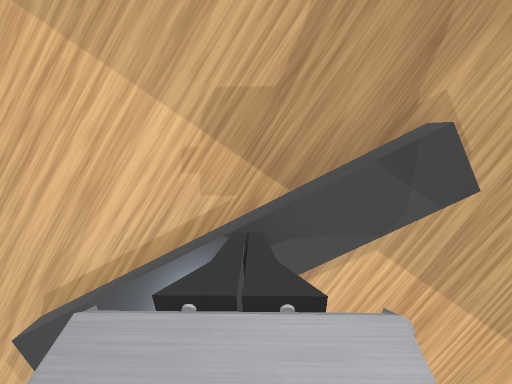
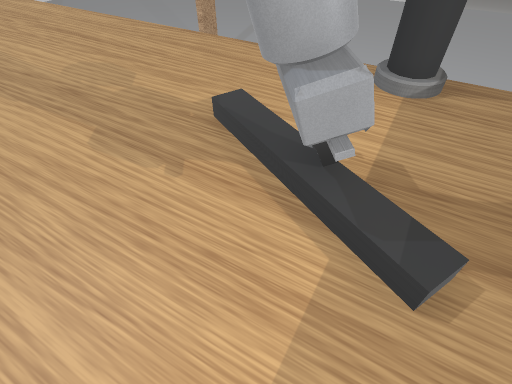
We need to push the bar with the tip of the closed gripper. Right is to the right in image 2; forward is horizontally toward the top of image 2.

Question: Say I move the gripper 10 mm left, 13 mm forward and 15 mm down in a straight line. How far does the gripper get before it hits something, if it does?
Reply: About 1 mm
